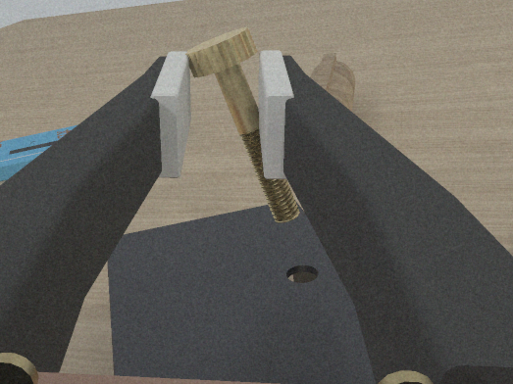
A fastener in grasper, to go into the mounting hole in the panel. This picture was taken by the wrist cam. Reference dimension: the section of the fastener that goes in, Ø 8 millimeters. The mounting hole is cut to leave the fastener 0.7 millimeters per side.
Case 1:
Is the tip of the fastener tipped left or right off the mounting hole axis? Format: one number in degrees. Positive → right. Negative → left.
14

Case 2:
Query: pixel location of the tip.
(287, 216)

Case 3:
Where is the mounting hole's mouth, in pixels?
(302, 273)

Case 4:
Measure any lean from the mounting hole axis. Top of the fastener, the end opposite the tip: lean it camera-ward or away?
Camera-ward

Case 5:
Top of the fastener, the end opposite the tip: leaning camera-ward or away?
Away

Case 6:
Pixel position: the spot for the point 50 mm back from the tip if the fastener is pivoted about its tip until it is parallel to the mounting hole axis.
(267, 51)

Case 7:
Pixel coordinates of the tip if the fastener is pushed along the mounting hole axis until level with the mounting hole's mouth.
(294, 273)

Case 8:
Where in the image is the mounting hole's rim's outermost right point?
(318, 272)

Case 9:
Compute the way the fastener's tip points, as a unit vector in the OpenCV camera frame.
[0.39, 0.91, 0.17]

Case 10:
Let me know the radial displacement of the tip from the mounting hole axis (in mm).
2.4 mm

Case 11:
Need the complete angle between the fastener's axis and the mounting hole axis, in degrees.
15°
